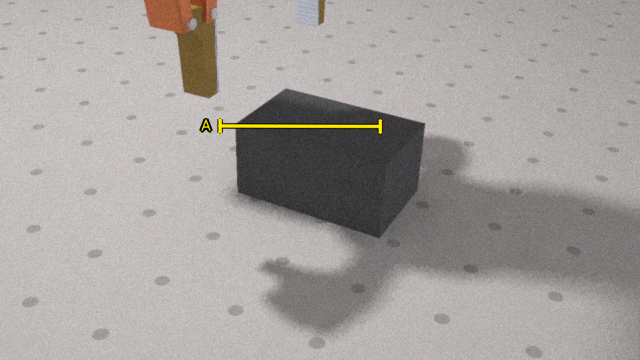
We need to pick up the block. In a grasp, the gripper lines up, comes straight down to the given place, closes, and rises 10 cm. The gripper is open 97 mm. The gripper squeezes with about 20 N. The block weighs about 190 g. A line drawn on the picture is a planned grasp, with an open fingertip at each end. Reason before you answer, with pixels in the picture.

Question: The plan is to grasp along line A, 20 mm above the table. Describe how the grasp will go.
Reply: Open fingertips: (220, 125) and (380, 126)
Way in: clear.
The fingers overlap it by 23 mm from their tips.
They meet a corner or a slope.
That's too steep for friction to hold.
Answer: It slips out as the fingers close.
